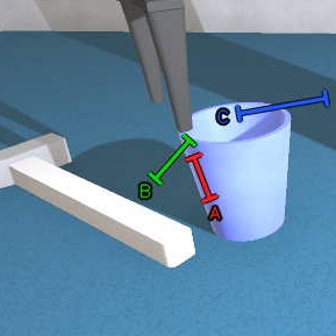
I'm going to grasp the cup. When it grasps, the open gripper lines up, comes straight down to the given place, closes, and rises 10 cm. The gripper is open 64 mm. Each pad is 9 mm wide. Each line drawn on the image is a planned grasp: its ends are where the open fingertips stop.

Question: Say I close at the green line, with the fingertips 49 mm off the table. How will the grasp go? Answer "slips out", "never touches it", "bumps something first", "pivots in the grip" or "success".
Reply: never touches it
